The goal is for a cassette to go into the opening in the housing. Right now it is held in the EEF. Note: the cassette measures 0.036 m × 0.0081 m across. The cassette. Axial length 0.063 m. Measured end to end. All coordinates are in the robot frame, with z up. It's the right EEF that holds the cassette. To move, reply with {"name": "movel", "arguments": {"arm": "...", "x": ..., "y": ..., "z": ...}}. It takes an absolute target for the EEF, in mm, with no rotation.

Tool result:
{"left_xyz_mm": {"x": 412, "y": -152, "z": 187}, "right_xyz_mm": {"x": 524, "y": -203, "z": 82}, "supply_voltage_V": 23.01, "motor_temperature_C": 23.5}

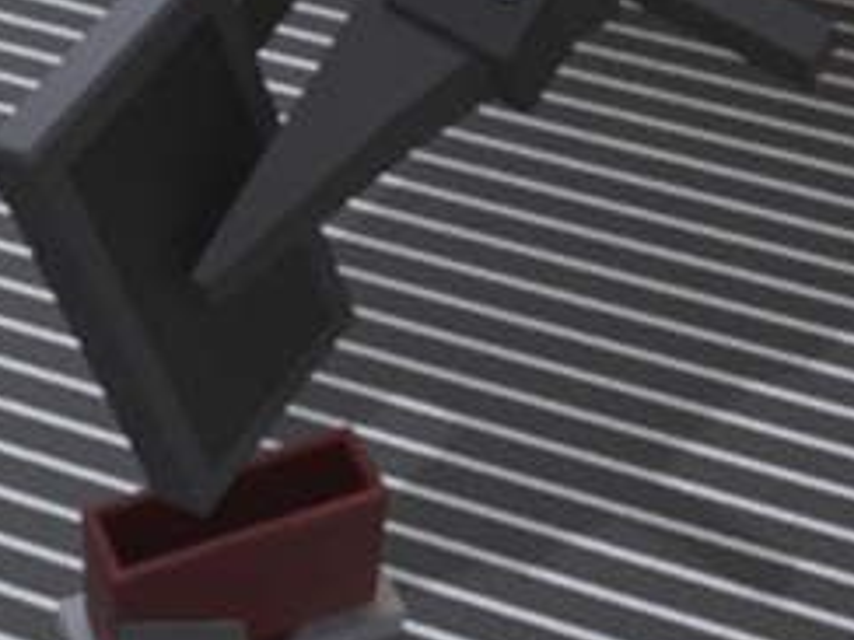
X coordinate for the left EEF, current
412 mm

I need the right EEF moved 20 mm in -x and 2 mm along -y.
{"name": "movel", "arguments": {"arm": "right", "x": 504, "y": -205, "z": 82}}

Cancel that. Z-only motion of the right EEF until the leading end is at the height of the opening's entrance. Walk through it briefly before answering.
Now at {"x": 524, "y": -203, "z": 82}
Move by {"x": 0, "y": 0, "z": -22}
x: 524 + 0 = 524
y: -203 + 0 = -203
z: 82 - 22 = 60
Answer: {"name": "movel", "arguments": {"arm": "right", "x": 524, "y": -203, "z": 60}}
